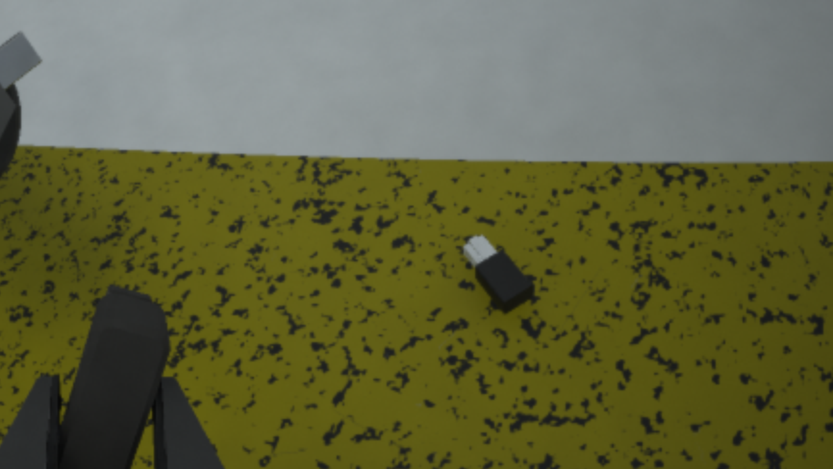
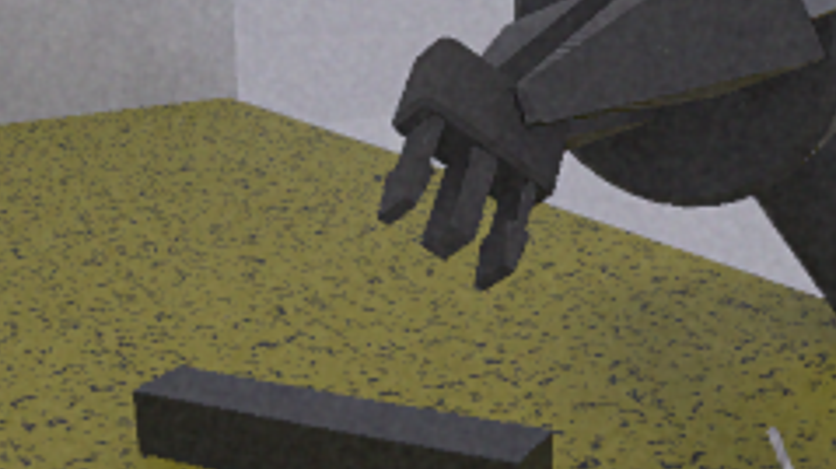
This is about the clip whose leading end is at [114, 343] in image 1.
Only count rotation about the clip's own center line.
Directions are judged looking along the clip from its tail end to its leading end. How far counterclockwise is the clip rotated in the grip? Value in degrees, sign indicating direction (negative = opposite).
-16

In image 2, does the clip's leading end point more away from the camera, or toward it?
Toward

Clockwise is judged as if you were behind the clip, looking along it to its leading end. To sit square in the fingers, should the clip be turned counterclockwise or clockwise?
Counterclockwise

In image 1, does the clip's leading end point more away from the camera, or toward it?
Away
